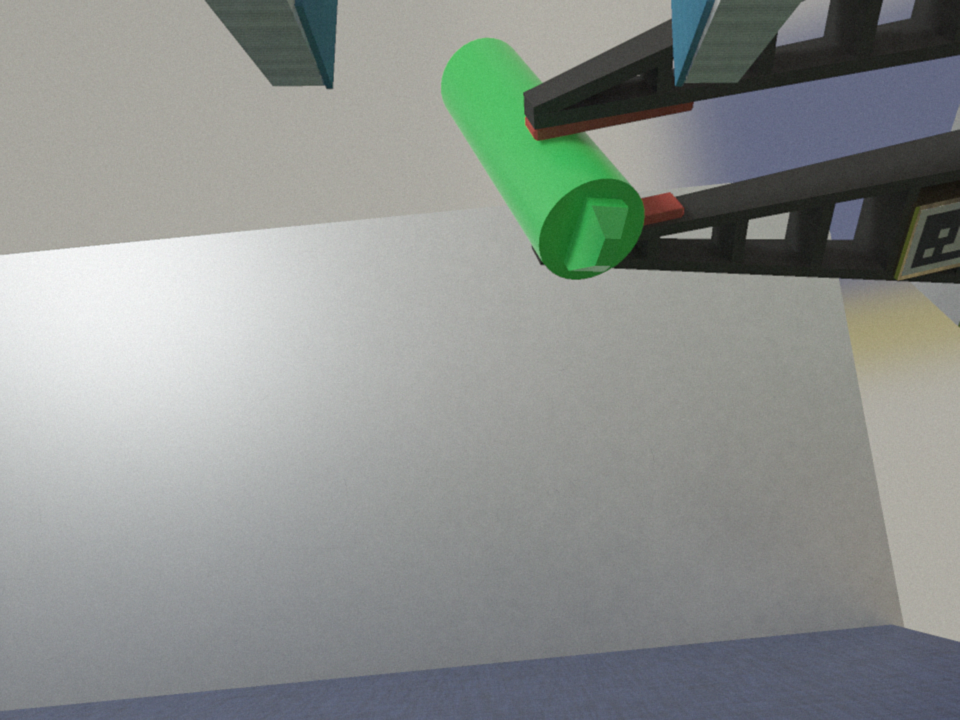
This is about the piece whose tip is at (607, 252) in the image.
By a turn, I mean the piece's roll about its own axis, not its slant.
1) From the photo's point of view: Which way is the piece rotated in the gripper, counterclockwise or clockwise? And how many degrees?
clockwise, 19°

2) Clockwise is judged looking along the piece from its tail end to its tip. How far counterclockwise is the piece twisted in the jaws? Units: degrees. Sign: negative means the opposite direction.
19

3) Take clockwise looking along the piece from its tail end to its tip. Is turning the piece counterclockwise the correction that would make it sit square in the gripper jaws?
no

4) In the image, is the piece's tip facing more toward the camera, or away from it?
toward

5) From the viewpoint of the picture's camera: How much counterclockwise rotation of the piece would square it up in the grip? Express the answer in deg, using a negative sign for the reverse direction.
19
